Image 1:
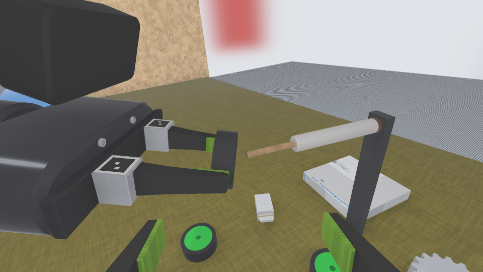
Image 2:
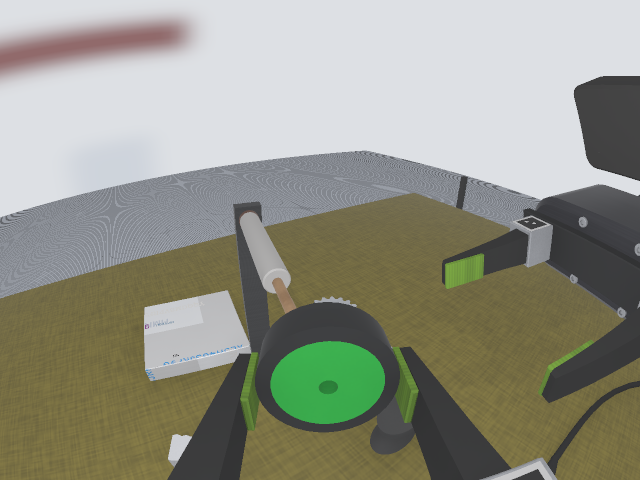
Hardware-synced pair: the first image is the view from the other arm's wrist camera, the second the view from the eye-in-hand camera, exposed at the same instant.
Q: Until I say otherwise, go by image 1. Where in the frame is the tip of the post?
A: (246, 155)

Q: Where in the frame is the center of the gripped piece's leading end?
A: (235, 160)

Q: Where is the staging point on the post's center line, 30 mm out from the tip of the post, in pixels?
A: (202, 165)

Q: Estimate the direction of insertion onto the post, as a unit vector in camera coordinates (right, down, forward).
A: [0.95, -0.20, 0.22]

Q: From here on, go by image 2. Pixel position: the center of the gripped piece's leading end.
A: (325, 357)

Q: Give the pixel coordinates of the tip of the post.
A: (305, 340)

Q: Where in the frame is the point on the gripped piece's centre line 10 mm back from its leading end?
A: (327, 379)

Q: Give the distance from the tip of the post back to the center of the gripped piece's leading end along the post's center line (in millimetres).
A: 9

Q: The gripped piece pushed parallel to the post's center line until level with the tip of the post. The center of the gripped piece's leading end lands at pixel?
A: (314, 338)

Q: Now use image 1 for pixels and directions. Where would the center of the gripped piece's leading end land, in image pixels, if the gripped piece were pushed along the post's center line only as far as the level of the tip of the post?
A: (248, 157)

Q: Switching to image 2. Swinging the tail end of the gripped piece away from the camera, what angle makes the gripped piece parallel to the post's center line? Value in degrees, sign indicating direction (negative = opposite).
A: +16

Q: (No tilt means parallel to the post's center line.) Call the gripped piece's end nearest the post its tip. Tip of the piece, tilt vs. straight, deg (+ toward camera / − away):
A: -16°

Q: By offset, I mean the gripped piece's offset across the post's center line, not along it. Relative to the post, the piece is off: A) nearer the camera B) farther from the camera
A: B

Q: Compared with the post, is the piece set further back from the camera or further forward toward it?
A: Further back

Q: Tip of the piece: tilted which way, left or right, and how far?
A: 14° to the right

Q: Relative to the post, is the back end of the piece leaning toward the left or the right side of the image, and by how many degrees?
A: Toward the left side, 14 degrees
